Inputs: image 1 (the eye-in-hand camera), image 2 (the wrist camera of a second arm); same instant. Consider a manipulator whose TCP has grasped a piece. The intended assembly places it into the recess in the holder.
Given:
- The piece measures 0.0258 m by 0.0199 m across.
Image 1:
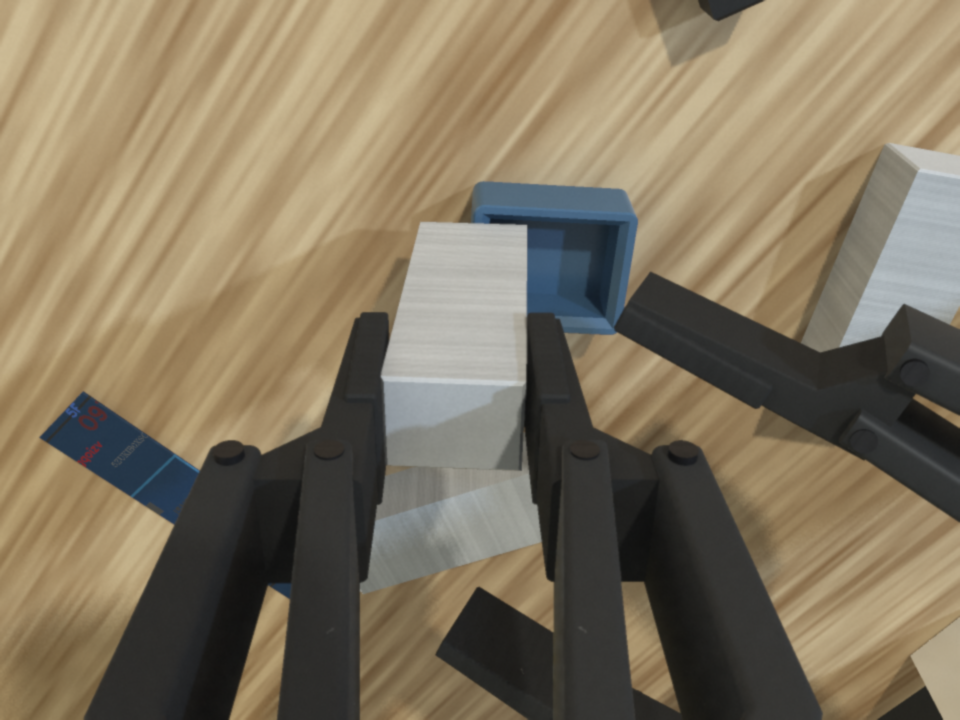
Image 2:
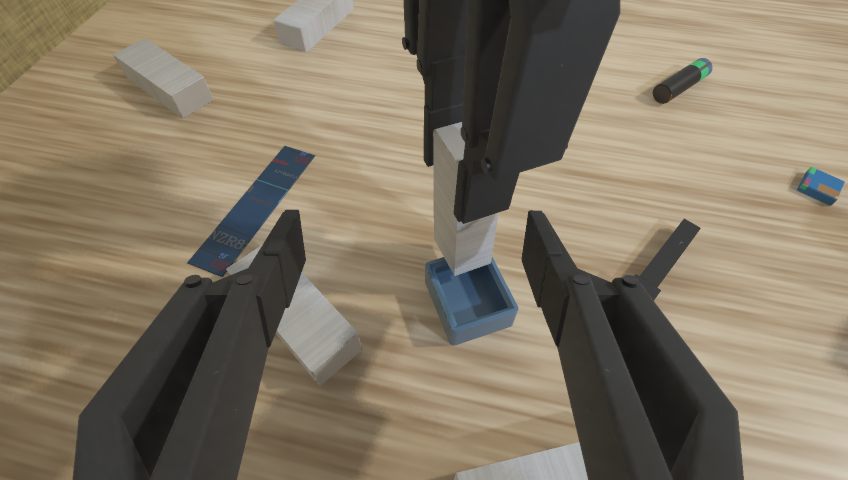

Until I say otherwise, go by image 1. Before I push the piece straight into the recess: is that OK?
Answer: Not yet. Tilt the piece's back end 4° to the right, pivoting on its tip. Turn it 3° clockwise, as seen from its back end. Move the piece 19 mm to the right and 7 mm further from the camera. Then guide it straight in.
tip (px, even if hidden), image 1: [473, 259]
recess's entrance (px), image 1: [550, 273]
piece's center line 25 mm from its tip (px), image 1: [467, 306]
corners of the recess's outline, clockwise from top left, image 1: [490, 221], [620, 228], [606, 322], [483, 316]
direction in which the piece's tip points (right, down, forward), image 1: [0.05, -0.52, 0.86]
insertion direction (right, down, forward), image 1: [-0.02, -0.52, 0.85]
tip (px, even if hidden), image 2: [461, 251]
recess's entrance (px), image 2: [470, 285]
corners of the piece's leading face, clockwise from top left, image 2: [435, 239], [467, 228], [489, 263], [454, 275]
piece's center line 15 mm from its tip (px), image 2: [462, 232]
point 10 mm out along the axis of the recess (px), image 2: [472, 275]
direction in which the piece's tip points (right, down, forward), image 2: [0.02, 0.63, 0.78]
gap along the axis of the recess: 1 mm
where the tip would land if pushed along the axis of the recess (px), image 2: [461, 252]
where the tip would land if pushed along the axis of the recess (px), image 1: [473, 258]
